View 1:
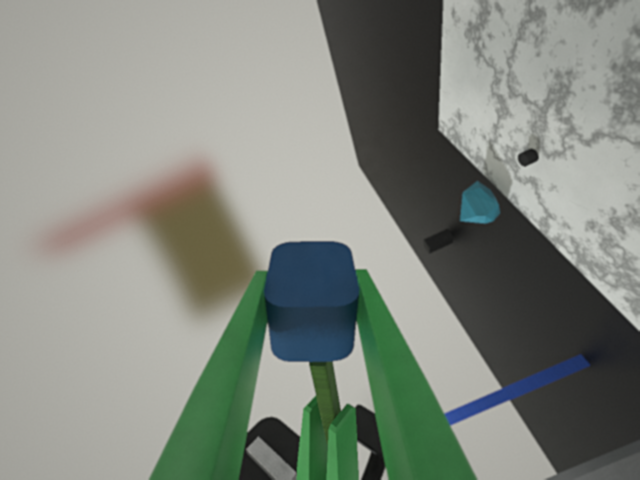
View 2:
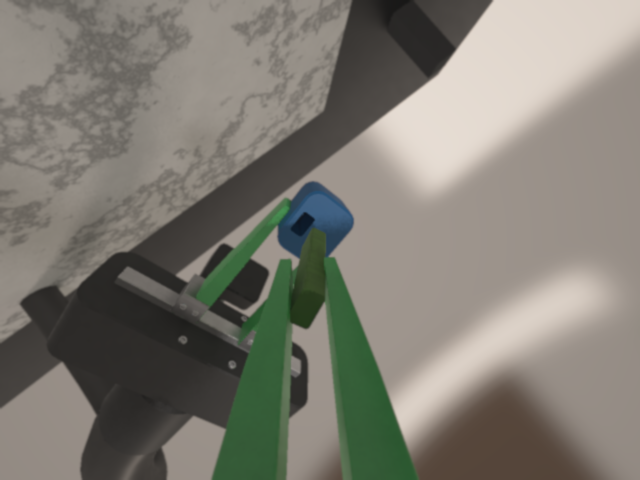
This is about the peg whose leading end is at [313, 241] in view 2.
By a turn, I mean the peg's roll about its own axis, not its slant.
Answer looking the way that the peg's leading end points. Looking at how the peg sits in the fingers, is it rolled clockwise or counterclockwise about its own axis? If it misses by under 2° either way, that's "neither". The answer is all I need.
clockwise
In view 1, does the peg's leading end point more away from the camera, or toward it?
toward
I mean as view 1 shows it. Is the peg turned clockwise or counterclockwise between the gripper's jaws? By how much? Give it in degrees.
counterclockwise, 28°
